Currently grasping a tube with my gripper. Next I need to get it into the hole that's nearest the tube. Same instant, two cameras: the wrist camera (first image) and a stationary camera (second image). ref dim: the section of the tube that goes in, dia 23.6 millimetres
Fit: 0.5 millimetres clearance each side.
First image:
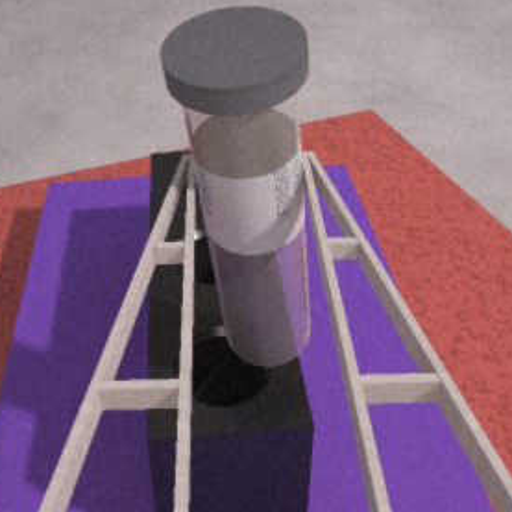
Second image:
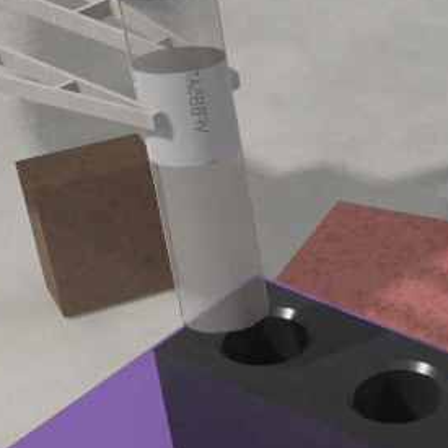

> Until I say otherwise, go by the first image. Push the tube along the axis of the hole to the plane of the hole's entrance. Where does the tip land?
(267, 363)
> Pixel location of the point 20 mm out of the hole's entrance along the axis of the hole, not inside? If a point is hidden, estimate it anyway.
(221, 315)
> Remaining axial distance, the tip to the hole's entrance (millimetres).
13.9 mm
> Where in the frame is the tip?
(268, 329)
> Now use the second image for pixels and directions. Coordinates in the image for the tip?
(226, 316)
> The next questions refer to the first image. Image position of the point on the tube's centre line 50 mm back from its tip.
(253, 206)
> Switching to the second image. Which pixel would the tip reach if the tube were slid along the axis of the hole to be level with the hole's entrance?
(232, 356)
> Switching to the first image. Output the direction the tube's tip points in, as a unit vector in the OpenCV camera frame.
[0.12, 0.77, 0.62]
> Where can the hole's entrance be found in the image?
(222, 364)
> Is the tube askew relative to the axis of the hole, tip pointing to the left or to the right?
right
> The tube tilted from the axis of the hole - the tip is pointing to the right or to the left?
right
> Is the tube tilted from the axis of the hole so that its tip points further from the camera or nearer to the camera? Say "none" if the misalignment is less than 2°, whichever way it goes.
further
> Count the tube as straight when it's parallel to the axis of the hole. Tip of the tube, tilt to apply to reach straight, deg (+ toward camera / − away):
8.9°
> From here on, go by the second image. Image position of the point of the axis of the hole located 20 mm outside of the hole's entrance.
(256, 276)
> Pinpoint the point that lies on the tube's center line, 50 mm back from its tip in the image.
(193, 139)
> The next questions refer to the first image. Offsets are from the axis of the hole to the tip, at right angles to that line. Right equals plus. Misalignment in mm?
12.8 mm
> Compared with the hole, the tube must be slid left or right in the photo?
Left
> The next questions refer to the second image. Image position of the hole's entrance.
(265, 335)
